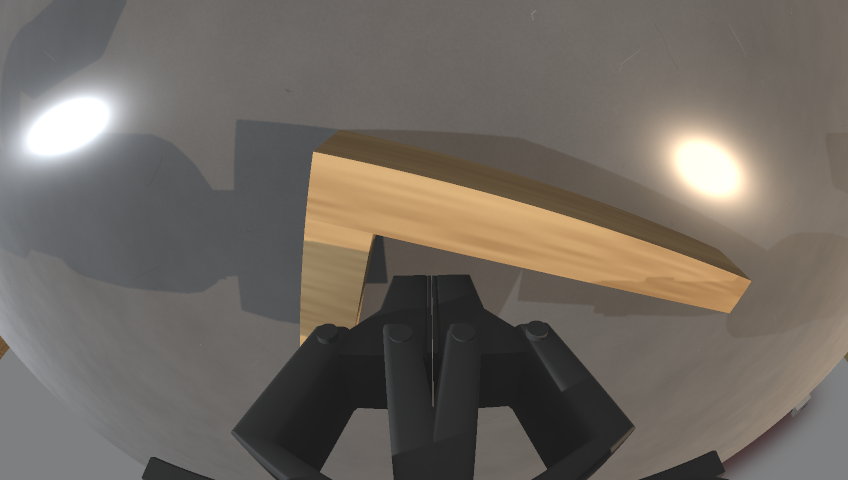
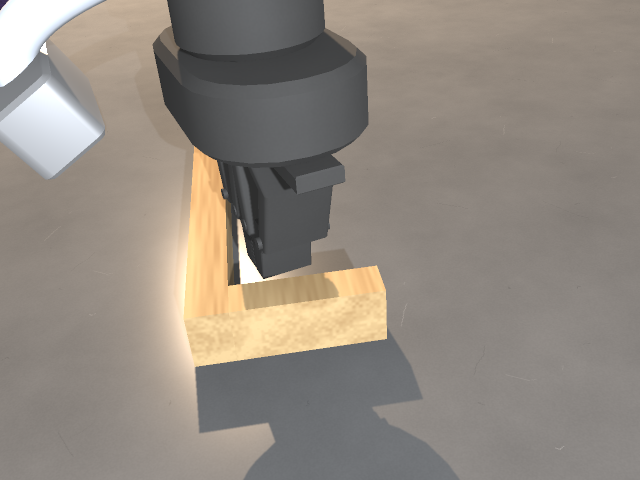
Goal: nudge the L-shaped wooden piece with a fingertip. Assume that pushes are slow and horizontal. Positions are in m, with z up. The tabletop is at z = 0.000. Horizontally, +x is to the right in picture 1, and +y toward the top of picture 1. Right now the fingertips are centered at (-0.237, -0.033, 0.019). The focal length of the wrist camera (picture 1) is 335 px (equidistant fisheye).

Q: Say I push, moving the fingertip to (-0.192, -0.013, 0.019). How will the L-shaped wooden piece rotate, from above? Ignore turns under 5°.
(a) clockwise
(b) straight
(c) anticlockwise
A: b

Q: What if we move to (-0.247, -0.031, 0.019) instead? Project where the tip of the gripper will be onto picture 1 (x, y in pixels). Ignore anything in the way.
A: (392, 300)

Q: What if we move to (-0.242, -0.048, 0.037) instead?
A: (411, 390)
